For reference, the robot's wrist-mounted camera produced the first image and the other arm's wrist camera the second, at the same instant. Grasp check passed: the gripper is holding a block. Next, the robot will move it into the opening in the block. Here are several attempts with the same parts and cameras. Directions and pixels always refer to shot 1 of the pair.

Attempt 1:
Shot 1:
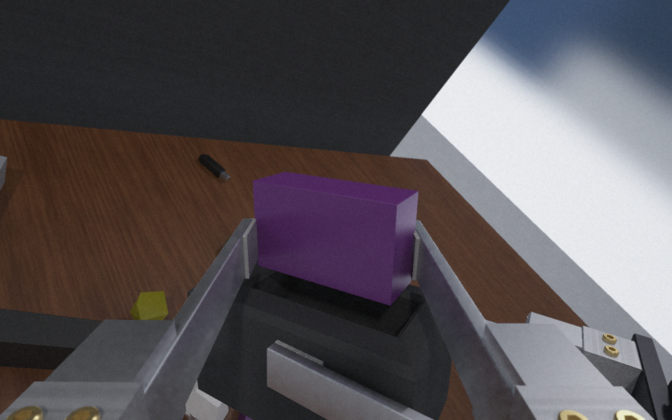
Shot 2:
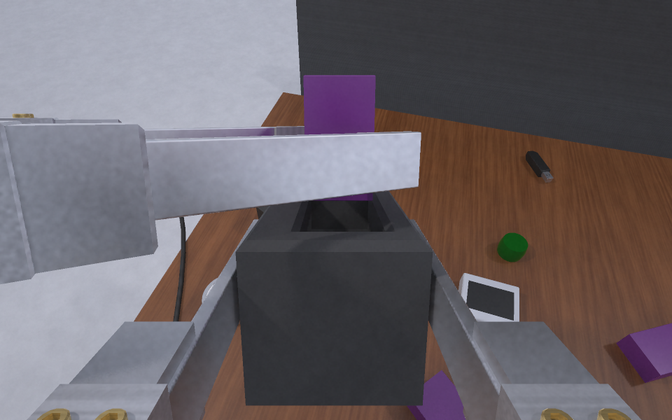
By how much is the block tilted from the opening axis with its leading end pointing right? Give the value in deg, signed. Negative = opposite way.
0
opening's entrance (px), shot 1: (332, 290)

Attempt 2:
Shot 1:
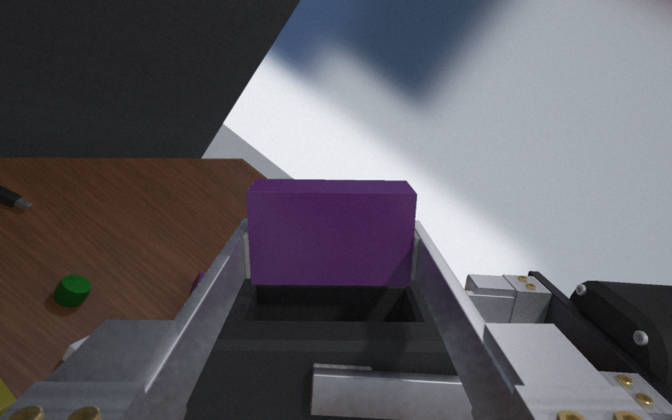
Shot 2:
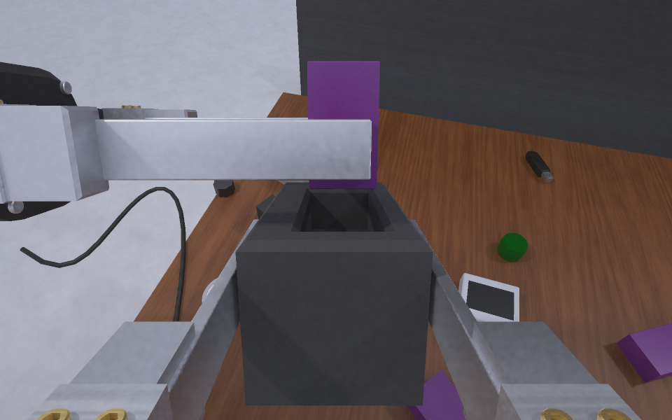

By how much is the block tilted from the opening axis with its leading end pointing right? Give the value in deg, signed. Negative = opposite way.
0
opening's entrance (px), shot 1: (330, 299)

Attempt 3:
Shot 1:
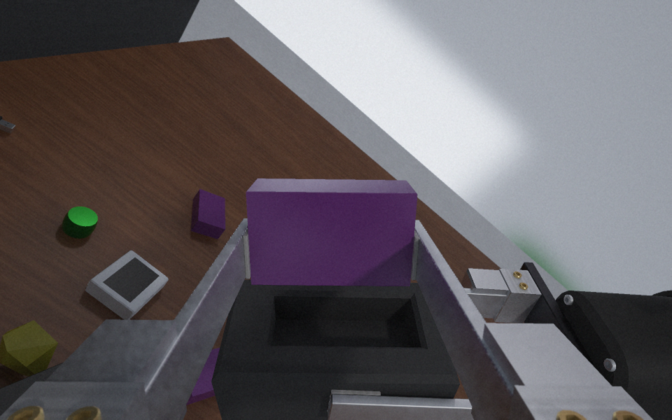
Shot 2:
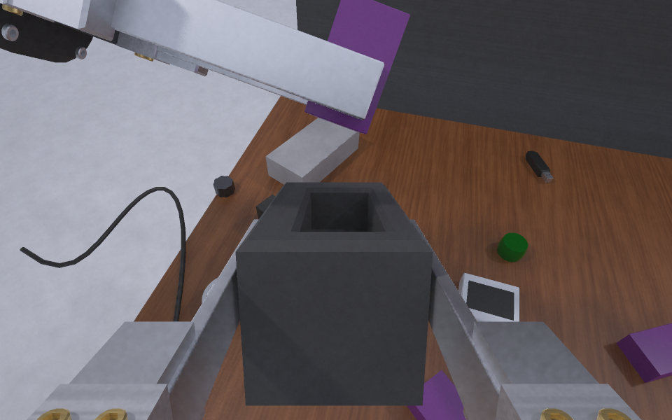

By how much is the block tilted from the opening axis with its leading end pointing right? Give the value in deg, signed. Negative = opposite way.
3
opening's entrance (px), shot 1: (343, 317)

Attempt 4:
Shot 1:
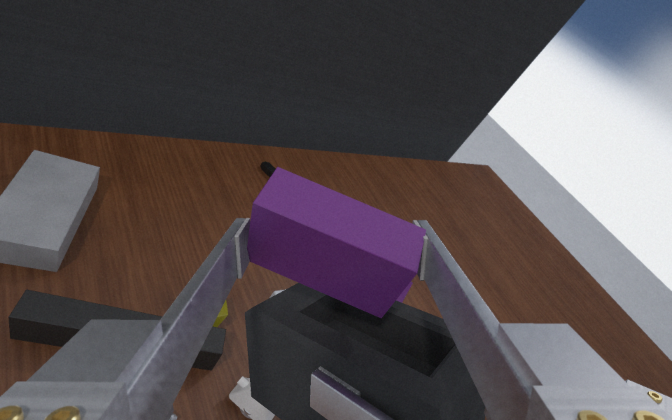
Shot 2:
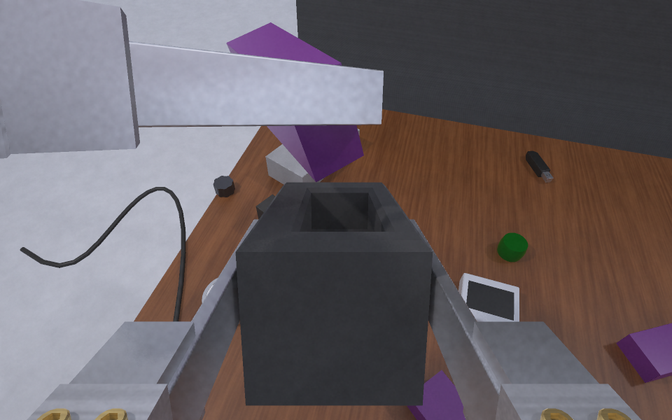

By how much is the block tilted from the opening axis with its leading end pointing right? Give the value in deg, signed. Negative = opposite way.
-15
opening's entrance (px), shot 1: (373, 321)

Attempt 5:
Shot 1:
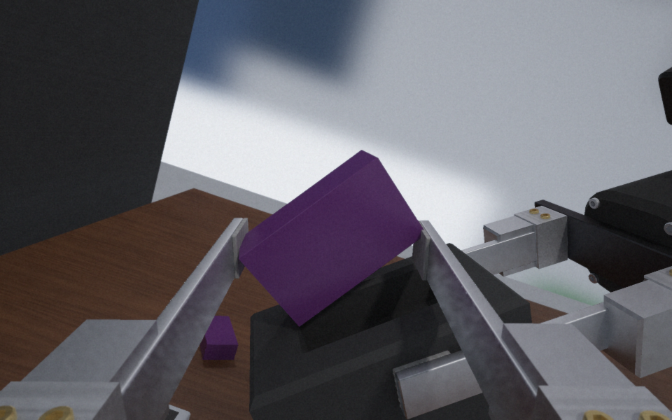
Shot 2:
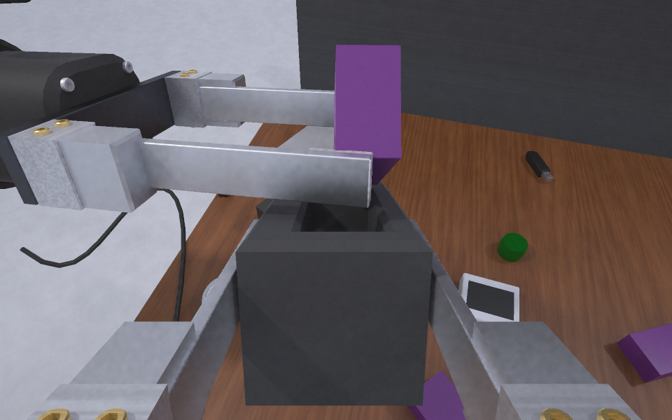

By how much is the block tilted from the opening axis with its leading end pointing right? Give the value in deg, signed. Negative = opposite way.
18
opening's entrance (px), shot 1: (375, 299)
